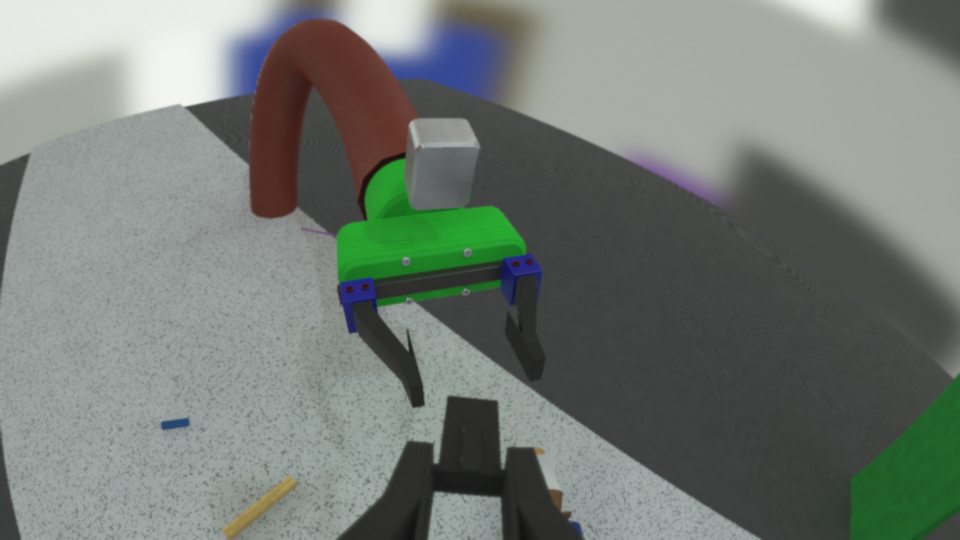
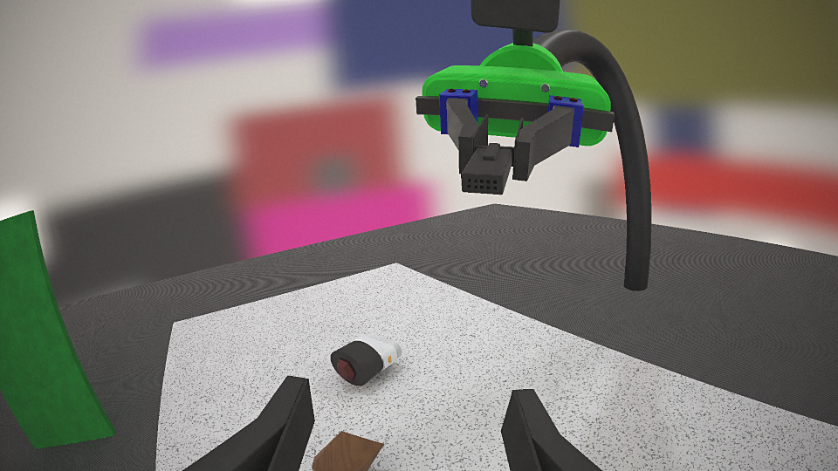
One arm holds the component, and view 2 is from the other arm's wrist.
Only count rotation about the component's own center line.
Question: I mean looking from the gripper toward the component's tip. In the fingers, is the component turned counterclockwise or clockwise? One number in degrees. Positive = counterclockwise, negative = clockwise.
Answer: -3.1
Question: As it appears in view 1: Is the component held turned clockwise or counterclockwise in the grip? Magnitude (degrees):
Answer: Clockwise, 3.1°
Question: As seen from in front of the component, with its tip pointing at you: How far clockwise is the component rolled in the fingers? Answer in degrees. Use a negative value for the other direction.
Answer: -3.1
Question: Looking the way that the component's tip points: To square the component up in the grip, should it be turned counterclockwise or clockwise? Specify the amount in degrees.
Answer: Counterclockwise, 3.1°
